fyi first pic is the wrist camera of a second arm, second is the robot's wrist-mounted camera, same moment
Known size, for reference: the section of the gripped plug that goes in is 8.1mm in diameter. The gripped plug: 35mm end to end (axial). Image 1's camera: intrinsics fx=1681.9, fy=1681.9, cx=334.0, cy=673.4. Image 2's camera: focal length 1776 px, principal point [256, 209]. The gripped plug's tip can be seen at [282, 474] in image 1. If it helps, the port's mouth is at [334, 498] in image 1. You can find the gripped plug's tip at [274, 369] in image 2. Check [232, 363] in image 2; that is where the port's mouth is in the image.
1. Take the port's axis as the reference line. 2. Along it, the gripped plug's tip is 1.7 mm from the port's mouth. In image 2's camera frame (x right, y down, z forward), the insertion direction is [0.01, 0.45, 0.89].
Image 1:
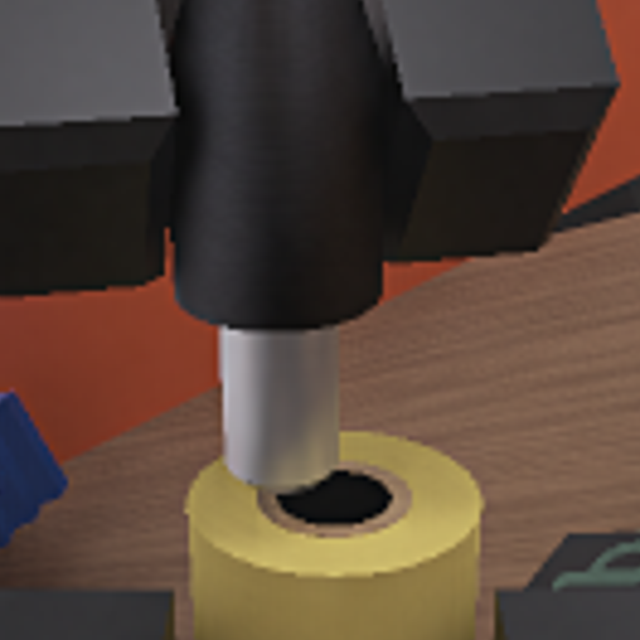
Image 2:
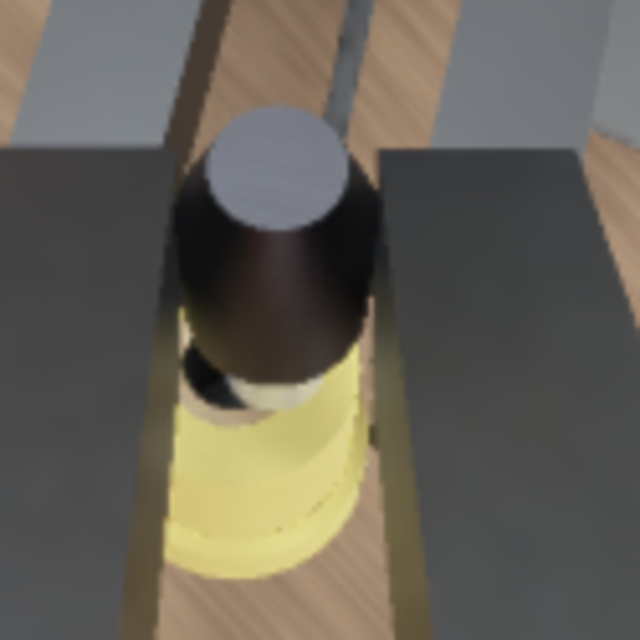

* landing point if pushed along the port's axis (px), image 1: [283, 495]
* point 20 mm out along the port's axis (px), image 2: [227, 261]
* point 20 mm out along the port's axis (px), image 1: [334, 229]
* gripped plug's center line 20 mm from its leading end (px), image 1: [276, 202]
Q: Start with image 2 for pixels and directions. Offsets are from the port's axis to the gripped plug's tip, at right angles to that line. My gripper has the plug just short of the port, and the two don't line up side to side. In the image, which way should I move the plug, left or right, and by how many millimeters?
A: Left, 3.5 mm
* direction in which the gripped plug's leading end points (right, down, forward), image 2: [0.00, 0.45, 0.89]
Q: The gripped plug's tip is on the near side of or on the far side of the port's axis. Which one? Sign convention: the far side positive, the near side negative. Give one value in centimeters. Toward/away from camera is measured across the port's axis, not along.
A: -0.13
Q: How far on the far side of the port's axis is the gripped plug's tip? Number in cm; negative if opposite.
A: -0.13
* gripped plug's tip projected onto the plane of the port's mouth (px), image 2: [274, 377]
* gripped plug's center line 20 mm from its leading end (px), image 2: [276, 266]
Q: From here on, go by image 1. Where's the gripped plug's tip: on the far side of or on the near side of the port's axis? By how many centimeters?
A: 0.04 cm to the far side
